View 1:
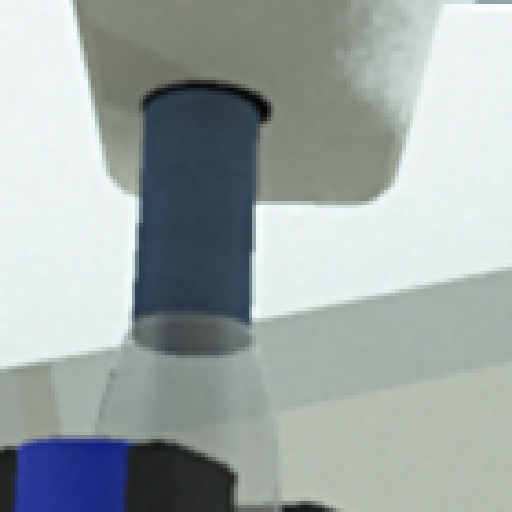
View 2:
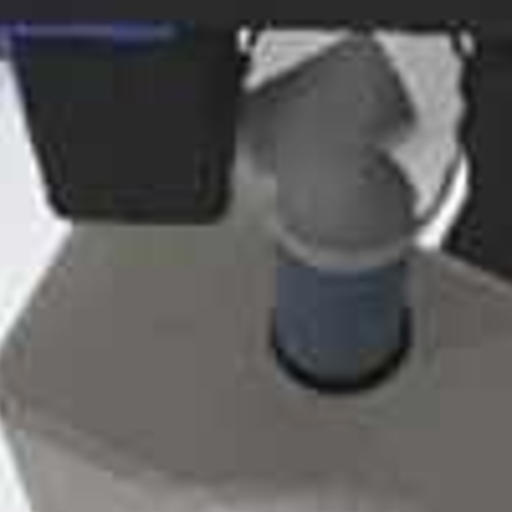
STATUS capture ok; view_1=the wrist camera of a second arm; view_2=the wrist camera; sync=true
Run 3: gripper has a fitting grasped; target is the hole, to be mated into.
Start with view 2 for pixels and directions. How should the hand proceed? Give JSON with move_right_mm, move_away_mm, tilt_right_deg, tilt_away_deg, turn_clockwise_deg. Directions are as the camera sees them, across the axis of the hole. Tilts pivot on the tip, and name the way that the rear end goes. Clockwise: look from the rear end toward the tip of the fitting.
{"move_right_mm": 0.2, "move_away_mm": -0.5, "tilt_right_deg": -1, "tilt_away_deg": 0, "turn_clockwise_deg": 0}
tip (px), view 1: (201, 114)
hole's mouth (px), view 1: (206, 109)
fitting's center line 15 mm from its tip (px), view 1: (191, 318)
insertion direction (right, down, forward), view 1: [0.03, -0.91, 0.41]
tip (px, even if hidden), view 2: (337, 321)
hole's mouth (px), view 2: (340, 329)
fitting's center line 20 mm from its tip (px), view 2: (347, 174)
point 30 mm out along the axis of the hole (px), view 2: (352, 93)
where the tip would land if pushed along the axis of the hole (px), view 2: (337, 322)
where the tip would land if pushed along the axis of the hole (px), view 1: (201, 111)
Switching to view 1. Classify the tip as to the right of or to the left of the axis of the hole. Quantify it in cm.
0.03 cm left
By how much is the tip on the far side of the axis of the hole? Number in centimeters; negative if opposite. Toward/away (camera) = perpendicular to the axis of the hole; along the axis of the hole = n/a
0.04
